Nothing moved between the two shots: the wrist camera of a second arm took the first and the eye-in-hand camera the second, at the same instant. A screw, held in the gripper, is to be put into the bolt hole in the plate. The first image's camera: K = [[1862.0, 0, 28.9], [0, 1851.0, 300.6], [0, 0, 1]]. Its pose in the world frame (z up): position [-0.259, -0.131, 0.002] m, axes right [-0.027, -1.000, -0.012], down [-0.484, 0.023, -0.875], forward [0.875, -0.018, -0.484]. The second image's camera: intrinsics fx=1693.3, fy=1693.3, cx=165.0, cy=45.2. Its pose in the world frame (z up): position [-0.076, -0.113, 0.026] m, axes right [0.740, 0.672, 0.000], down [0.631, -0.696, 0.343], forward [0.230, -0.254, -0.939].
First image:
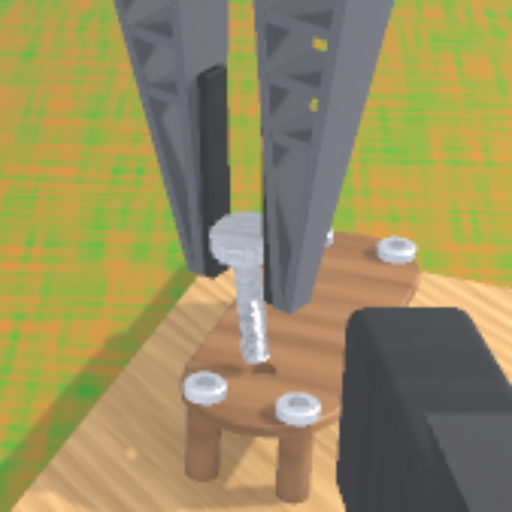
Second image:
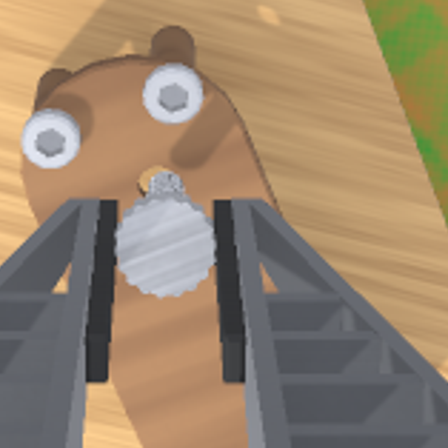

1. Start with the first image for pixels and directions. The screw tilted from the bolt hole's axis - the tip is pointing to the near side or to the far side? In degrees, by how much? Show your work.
If it were straight, the screw would be seen about 59° from end-on
It's seen about 51° from end-on
Its tail end leans 59 - 51 = 8° to the near side, so its tip points to the far side
=> Far side, 8°
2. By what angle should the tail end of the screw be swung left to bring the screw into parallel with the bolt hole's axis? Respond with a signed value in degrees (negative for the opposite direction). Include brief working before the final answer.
Tip at [255, 356]
20 mm back along its center line: [245, 246]
If it were straight, that would be at [262, 235]
The difference has a component of 16.3 px left
At about 7.15 px/mm, that's 16.3 / 7.15 = 2.3 mm
Its tail end leans asin(2.3 / 20) = 7° that way, so its tip points right
=> -7
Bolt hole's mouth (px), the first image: [262, 369]
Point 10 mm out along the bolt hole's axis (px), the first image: [265, 311]
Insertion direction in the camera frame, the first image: [0.01, 0.87, 0.48]
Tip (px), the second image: [166, 188]
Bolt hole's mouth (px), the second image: [157, 185]
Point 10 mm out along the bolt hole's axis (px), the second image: [157, 226]
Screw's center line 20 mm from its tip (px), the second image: [165, 240]
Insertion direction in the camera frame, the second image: [0.00, -0.34, 0.94]
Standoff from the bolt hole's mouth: 2.3 mm
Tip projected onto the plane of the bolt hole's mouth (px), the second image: [166, 179]
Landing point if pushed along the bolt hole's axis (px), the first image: [255, 369]
